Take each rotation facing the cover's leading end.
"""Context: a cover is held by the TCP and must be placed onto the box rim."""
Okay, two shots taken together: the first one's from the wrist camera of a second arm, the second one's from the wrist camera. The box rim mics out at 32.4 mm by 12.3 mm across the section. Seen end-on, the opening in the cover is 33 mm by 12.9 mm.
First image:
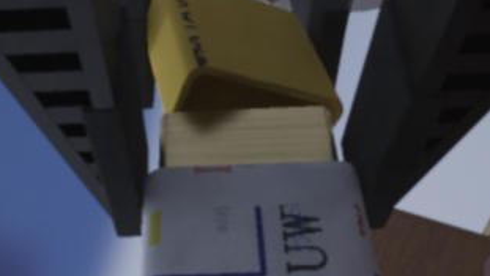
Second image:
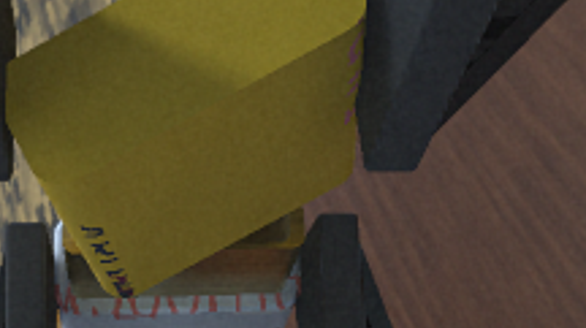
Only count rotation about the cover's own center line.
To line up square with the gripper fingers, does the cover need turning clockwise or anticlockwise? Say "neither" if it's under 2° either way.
anticlockwise
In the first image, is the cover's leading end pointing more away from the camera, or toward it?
toward
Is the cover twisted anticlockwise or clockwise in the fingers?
clockwise
